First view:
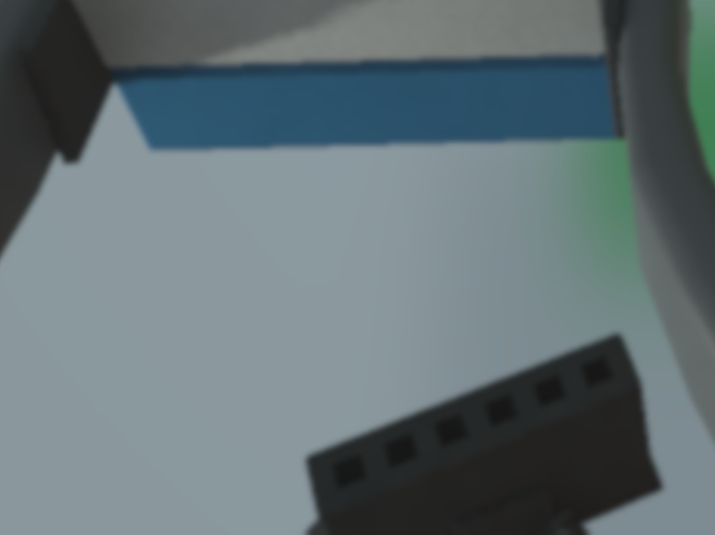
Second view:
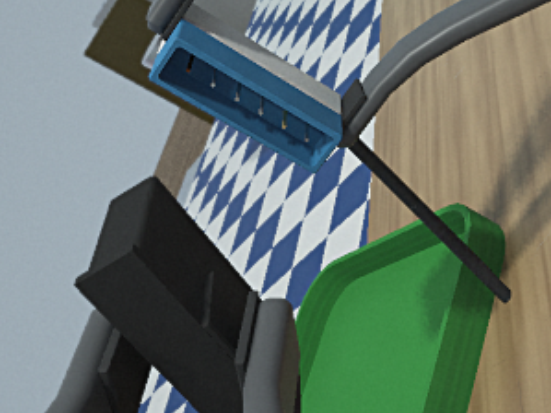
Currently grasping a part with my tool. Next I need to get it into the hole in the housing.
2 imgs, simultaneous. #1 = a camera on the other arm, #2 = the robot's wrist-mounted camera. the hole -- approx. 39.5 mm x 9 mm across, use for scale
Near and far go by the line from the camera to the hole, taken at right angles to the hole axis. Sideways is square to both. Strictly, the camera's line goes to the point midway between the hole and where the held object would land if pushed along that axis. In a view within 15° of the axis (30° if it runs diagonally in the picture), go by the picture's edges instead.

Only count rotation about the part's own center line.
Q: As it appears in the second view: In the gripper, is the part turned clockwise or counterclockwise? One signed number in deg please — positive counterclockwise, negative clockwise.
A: +27
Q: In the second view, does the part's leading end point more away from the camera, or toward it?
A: Away
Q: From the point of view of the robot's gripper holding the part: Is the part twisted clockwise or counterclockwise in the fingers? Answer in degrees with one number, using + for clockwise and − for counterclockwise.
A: -27
